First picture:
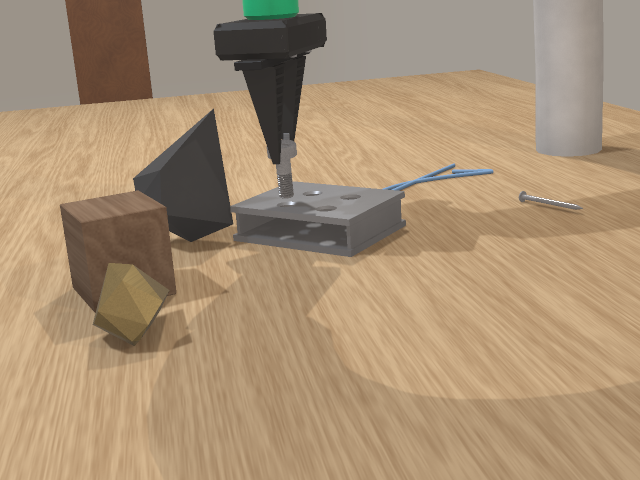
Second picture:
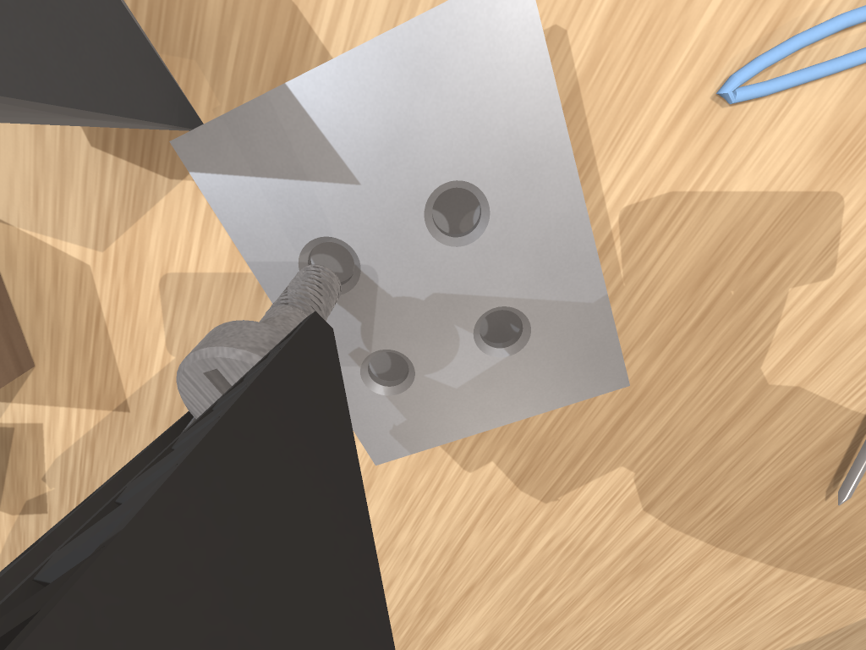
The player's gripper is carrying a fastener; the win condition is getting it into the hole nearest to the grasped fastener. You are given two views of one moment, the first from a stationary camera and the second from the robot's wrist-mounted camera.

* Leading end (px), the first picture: (286, 195)
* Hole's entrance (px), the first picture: (287, 204)
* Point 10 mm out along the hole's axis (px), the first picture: (286, 192)
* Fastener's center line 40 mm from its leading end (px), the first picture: (281, 147)
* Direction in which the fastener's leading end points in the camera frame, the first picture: [0.08, 0.89, 0.44]
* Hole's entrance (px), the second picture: (329, 267)
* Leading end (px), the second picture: (319, 284)
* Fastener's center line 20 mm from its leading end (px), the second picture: (289, 328)
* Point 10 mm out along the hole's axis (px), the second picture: (320, 280)
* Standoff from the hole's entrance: 7.6 mm
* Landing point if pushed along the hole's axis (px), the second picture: (326, 274)
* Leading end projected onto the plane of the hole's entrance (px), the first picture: (287, 205)
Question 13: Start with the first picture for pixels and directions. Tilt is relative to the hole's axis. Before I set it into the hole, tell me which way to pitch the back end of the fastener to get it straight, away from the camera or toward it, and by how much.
Away from the camera by 9°
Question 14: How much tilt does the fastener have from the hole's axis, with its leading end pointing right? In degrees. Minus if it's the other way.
1
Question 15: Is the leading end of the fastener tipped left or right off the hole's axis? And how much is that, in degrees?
Right, 1°
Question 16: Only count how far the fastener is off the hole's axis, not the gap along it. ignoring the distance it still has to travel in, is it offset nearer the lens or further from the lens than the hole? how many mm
nearer the lens, 2.2 mm
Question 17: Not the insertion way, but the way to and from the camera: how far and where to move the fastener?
2.2 mm farther from the camera
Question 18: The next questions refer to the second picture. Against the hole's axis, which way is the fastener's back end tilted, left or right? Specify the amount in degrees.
Left, 6°
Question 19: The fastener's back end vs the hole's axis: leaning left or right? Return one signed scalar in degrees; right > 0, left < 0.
-6
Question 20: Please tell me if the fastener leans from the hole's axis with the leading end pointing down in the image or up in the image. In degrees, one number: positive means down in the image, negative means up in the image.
-7
